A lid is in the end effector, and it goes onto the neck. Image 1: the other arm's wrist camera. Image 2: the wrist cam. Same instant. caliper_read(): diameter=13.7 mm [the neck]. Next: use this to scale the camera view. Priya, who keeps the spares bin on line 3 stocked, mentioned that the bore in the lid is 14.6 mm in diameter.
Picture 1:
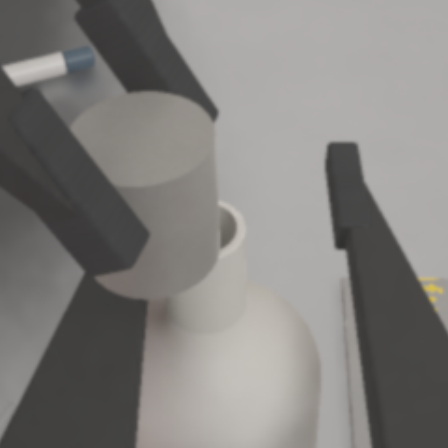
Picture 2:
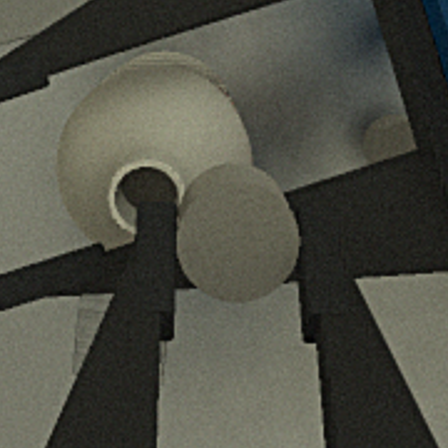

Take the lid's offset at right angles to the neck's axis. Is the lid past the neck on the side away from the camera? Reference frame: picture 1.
No
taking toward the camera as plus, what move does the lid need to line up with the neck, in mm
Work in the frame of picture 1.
-12.8 mm
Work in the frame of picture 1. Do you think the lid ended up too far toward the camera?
Yes
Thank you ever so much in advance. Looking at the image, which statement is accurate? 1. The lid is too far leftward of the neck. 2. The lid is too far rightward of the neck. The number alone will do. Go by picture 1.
1
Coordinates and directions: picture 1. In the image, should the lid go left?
No
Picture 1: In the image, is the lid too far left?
Yes
